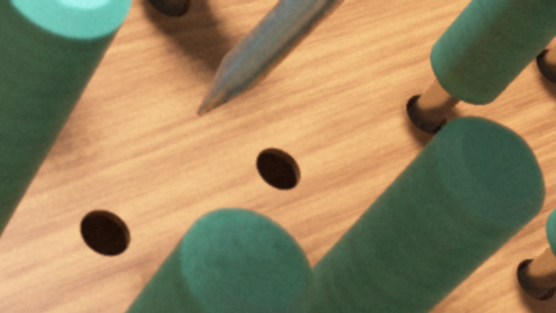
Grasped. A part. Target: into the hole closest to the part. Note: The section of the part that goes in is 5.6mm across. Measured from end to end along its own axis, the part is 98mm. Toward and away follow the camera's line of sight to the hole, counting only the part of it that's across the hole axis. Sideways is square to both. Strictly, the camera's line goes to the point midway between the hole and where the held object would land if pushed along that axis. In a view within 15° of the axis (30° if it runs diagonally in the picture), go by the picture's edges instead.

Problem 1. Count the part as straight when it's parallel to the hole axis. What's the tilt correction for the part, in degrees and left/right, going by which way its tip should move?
9° right
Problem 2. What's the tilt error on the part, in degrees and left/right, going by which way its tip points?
9° left
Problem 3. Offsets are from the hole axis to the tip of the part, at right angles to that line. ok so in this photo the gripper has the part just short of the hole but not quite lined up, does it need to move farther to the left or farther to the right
farther to the left
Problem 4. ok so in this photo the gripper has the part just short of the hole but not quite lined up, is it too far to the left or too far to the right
too far to the right
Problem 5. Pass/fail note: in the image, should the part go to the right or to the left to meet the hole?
To the left
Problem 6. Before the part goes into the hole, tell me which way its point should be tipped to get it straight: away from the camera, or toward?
Away
